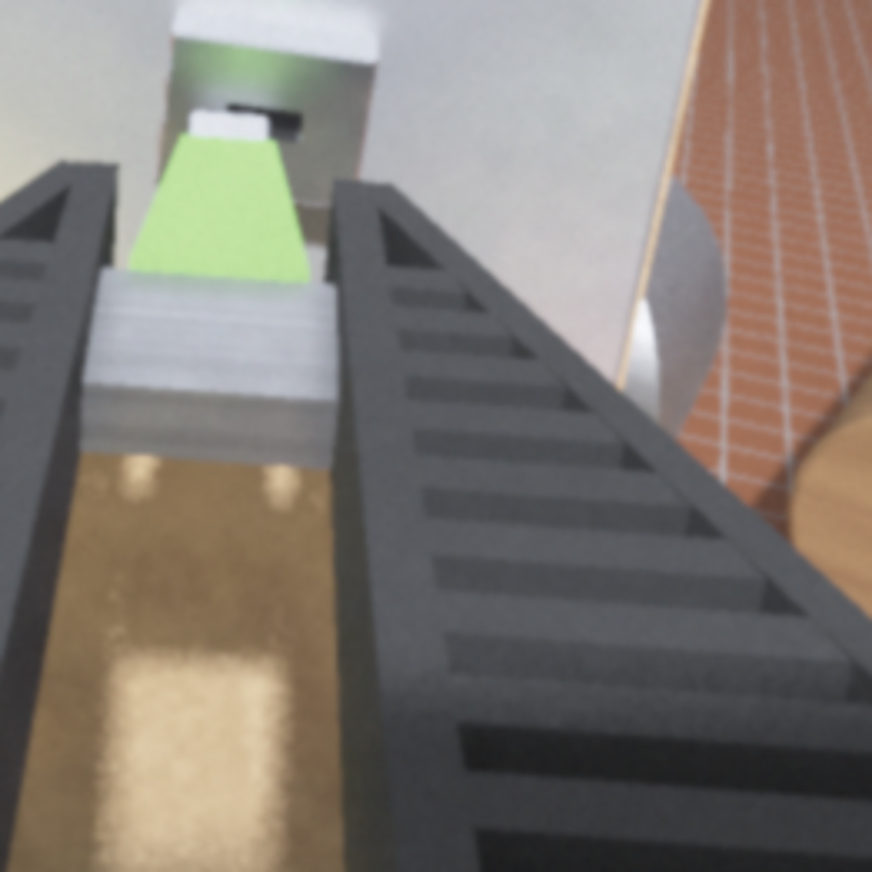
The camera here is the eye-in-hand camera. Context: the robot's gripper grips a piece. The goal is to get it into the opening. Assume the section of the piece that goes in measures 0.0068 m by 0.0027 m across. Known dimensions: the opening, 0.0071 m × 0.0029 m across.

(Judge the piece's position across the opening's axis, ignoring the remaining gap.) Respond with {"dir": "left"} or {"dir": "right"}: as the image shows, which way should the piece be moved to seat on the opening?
{"dir": "right"}
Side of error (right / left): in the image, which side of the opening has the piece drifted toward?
Left
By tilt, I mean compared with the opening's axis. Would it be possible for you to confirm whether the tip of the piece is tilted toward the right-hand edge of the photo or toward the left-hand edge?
It is tilted toward the left-hand edge.
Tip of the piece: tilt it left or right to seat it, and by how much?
Right by 3°
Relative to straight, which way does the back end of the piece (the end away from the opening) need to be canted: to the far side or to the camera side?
Camera side
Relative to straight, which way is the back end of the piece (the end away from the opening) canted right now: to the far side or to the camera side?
Far side
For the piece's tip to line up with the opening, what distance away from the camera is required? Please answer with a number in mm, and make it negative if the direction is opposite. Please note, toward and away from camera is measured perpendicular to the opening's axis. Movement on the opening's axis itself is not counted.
-0.7
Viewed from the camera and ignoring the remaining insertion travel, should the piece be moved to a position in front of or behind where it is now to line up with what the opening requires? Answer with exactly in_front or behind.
in_front
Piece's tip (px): (229, 127)
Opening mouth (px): (263, 123)
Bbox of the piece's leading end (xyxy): [190, 110, 267, 143]
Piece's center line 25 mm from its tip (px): (220, 247)
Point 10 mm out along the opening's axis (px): (258, 157)
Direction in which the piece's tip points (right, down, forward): [0.04, -0.39, 0.92]
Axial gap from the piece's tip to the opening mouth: 0.8 mm
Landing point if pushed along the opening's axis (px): (229, 124)
